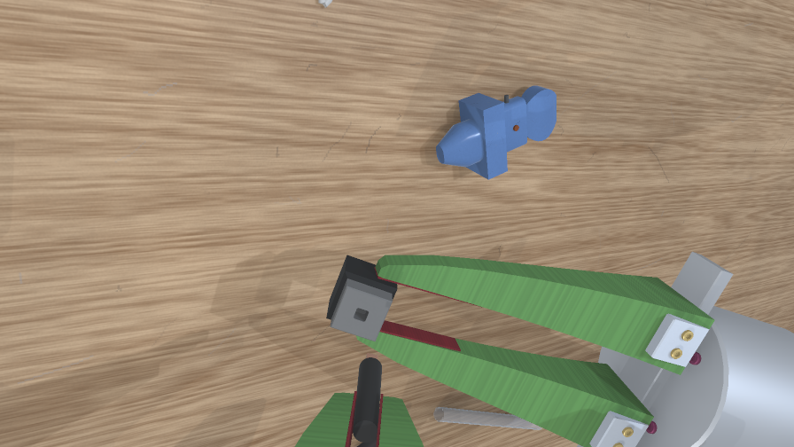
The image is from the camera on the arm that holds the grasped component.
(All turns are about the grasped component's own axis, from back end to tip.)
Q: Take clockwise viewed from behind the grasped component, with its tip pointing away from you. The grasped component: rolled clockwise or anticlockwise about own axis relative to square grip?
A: Clockwise
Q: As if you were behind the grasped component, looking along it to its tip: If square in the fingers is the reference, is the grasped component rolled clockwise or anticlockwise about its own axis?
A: Clockwise
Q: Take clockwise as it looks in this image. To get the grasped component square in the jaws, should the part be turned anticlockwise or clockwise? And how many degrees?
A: Anticlockwise, 9.7 degrees
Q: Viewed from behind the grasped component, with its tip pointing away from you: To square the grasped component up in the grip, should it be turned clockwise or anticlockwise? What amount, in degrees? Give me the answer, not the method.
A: Anticlockwise, 9.7 degrees
